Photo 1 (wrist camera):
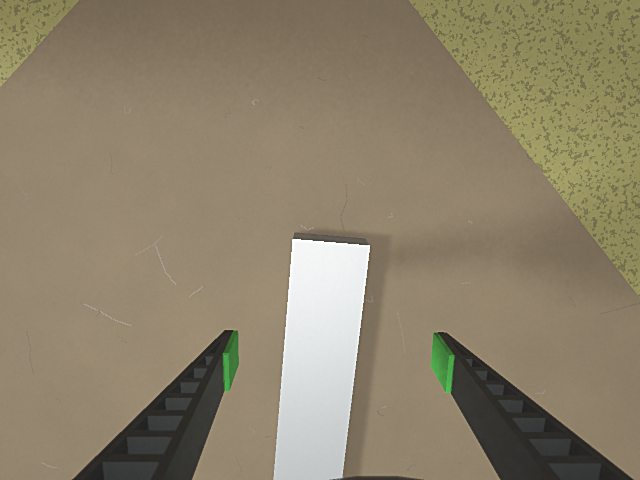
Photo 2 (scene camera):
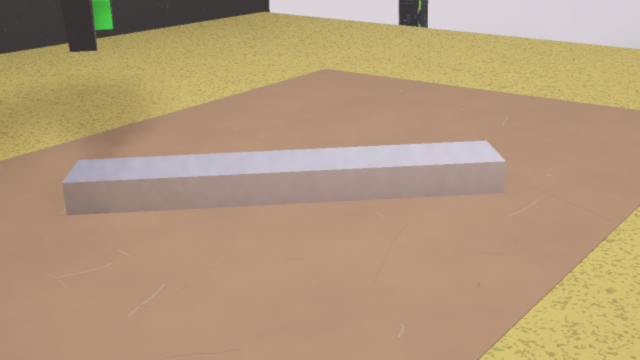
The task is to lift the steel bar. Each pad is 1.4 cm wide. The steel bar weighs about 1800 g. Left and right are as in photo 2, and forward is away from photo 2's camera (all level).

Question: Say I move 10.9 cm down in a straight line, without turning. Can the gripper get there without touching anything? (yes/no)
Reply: no
